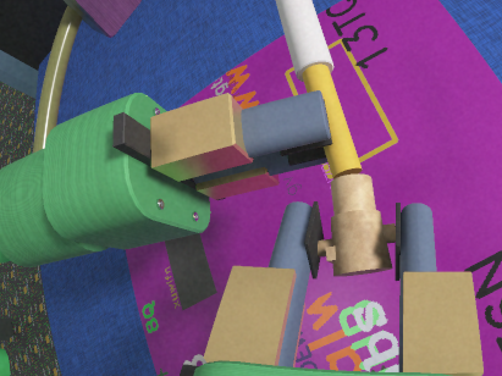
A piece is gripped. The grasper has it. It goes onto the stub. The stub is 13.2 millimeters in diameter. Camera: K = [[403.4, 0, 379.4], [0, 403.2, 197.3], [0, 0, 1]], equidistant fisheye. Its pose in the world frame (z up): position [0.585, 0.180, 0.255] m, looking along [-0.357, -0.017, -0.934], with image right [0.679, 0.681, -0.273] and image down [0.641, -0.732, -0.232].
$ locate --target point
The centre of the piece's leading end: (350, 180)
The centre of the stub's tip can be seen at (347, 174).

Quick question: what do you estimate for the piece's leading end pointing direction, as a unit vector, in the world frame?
[-0.80, 0.60, 0.03]

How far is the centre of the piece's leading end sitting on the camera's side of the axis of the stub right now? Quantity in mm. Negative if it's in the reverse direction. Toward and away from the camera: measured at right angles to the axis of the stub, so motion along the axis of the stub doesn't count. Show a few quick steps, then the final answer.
Leading end at (350, 180), stub at (347, 174)
Gap along the axis ≈ 4.0 mm
Pushed straight on, it lands at (348, 171)
Its miss has a component of 2.2 px toward the camera
Scale that way ≈ 0.66 px/mm
Offset = 2.2 / 0.66 = 3.3 mm
Answer: 3.3

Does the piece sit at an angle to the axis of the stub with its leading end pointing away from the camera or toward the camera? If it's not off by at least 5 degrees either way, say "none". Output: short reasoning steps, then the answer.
If it were straight, the piece would be seen about 75° from end-on
It's seen about 73° from end-on
Its back end leans 75 - 73 = 2° toward the camera, so its leading end points away from the camera
Answer: none

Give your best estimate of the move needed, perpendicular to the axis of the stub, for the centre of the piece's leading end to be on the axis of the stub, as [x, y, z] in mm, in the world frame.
[-0.9, -1.0, -3.1]

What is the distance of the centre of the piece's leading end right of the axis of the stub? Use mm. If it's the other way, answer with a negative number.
0.5

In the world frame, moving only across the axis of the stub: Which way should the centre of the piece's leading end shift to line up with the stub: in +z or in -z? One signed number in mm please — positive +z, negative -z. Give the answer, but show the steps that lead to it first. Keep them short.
Move right ≈ -0.5 mm, along [0.43, 0.87, -0.24]
Move away from the camera ≈ 3.3 mm, along [-0.21, -0.16, -0.96]
z: -0.5 × -0.24 + 3.3 × -0.96 = -3.0 mm
Answer: -3.0

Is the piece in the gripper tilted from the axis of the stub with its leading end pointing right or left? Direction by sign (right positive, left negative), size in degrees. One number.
10

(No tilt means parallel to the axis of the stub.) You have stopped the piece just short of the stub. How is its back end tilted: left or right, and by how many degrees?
Left, 10°
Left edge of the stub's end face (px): (333, 178)
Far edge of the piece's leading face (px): (352, 185)
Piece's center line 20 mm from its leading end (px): (356, 226)
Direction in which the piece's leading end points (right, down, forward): [-0.14, -0.96, 0.24]
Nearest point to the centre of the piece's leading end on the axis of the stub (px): (350, 182)
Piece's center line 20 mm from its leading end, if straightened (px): (365, 224)
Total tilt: 10 degrees
